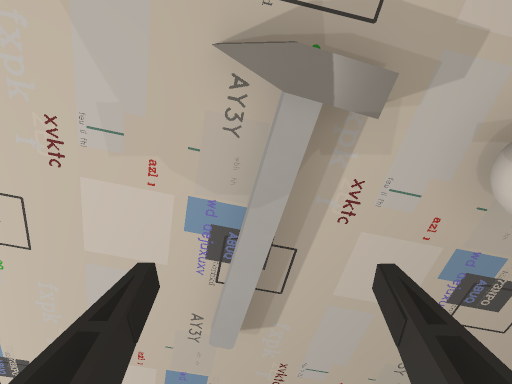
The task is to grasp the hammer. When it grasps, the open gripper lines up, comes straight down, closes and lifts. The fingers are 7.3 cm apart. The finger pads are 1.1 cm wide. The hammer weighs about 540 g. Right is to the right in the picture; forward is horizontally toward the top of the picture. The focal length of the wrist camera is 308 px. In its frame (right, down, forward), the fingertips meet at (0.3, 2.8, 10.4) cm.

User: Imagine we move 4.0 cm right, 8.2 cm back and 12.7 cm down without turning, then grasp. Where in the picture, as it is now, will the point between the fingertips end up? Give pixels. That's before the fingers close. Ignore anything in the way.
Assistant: (311, 244)

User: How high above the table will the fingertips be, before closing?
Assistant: 0.6 cm

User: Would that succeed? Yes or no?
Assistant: No
